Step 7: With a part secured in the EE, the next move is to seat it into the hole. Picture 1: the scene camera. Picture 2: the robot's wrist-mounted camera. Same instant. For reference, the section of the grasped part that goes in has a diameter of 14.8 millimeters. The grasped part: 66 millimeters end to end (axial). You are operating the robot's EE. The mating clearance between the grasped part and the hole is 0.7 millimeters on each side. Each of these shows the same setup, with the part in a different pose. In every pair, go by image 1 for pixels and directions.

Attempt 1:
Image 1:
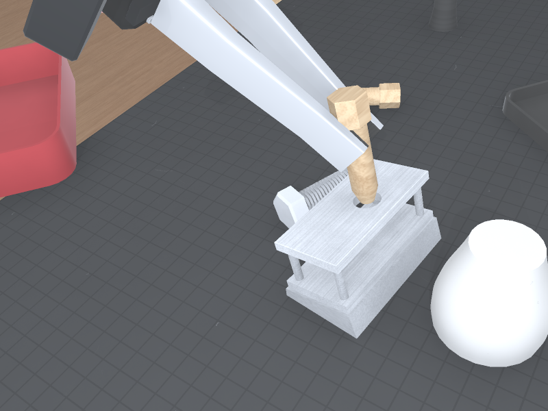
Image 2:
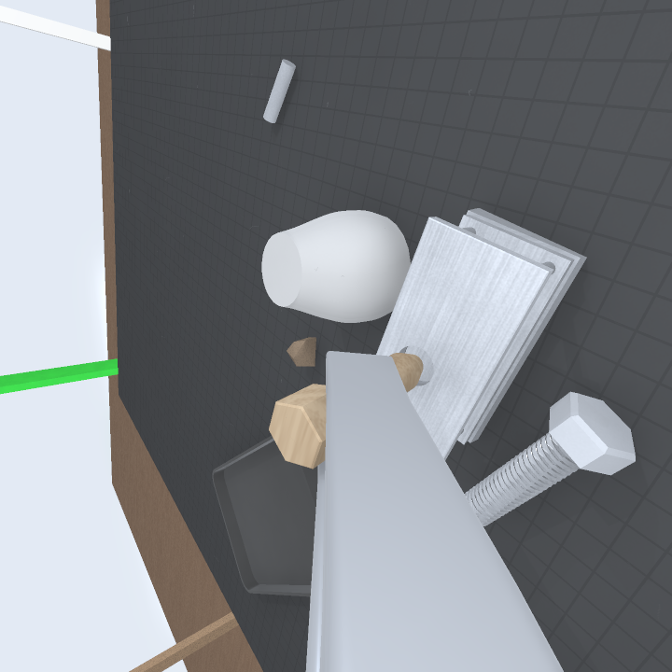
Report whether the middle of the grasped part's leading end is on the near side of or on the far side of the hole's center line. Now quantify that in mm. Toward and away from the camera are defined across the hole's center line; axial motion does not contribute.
near side, 1 mm
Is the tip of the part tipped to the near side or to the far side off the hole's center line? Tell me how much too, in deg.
0°

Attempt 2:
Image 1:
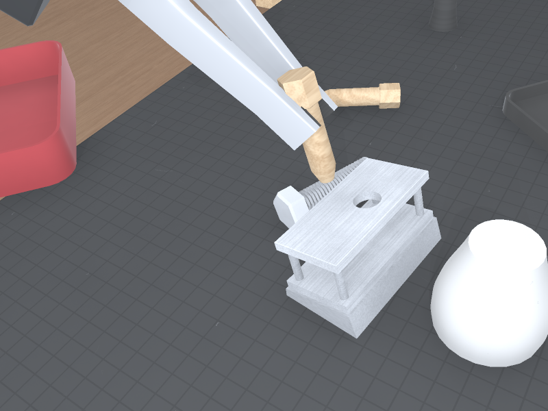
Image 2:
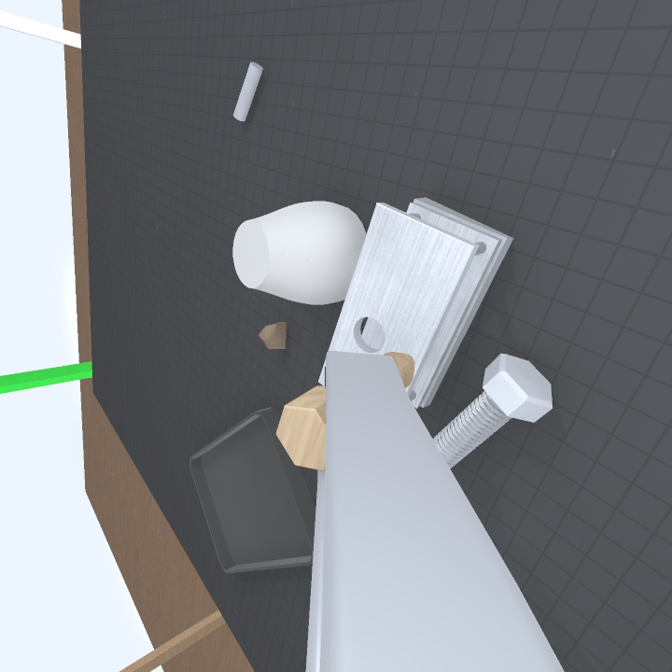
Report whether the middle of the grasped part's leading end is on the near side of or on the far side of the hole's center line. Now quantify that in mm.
far side, 13 mm
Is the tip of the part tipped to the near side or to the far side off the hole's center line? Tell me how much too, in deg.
near side, 1°
